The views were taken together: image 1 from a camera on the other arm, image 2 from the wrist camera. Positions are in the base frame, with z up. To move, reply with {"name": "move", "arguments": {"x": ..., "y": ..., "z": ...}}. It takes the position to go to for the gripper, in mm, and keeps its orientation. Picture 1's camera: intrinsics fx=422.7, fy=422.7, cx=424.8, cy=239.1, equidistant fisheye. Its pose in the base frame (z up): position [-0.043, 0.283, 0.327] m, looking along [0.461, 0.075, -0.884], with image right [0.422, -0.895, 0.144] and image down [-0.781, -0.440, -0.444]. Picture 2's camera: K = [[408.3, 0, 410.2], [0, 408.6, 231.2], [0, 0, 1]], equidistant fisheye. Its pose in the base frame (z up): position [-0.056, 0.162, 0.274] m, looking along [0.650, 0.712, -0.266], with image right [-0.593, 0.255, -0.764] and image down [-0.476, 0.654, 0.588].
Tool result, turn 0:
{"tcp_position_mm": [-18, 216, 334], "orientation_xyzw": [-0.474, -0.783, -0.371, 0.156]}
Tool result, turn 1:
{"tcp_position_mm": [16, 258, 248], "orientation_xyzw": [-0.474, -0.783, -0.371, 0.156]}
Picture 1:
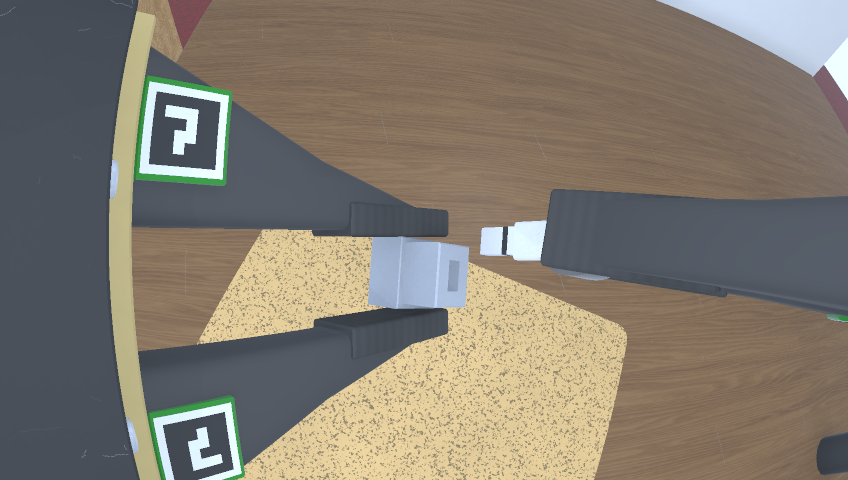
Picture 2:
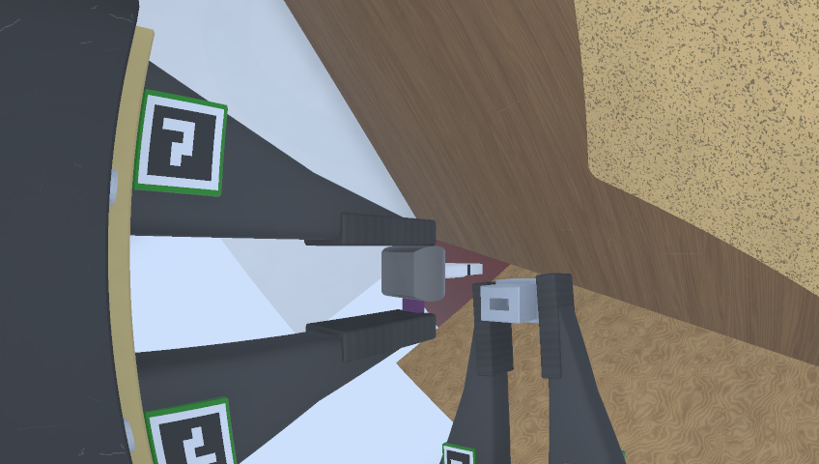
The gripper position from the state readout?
[16, 258, 248]
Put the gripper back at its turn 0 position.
{"name": "move", "arguments": {"x": -18, "y": 216, "z": 334}}
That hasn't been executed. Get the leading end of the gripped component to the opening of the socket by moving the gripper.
{"name": "move", "arguments": {"x": 1, "y": 262, "z": 251}}
